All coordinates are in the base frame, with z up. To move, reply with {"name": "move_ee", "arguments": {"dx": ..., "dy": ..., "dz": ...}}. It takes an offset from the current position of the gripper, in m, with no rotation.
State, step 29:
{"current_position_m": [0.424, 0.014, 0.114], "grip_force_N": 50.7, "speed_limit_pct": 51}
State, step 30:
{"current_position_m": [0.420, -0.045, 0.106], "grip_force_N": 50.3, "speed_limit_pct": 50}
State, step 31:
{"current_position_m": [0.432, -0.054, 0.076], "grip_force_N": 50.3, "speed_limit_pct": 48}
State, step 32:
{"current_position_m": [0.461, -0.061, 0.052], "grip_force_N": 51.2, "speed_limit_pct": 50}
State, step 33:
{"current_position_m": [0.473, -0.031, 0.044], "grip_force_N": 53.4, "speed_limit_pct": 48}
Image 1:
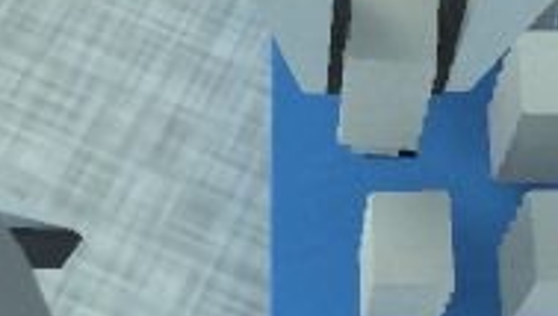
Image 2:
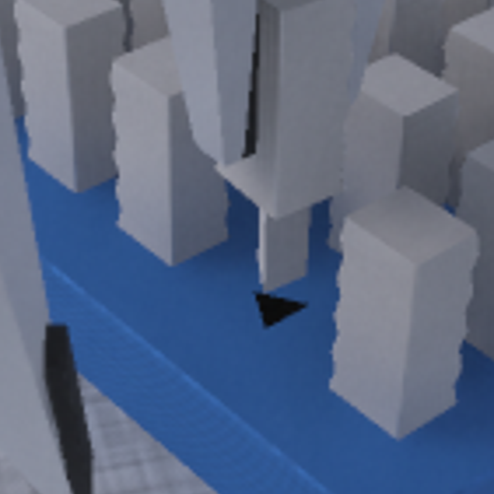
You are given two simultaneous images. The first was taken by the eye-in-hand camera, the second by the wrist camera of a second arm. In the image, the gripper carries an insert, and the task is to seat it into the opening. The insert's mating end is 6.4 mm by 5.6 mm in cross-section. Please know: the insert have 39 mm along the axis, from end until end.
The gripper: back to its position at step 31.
{"name": "move_ee", "arguments": {"dx": -0.041, "dy": -0.023, "dz": 0.032}}
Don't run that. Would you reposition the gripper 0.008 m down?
{"name": "move_ee", "arguments": {"dx": 0.000, "dy": 0.000, "dz": -0.008}}
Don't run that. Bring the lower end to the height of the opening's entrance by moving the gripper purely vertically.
{"name": "move_ee", "arguments": {"dx": 0.000, "dy": 0.000, "dz": -0.008}}
